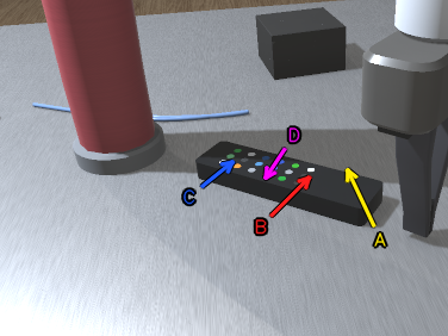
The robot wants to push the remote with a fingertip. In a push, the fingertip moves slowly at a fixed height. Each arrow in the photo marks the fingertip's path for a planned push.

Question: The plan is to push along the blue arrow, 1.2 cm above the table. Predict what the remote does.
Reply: It slides, and turns clockwise by about 15° (seen from above).
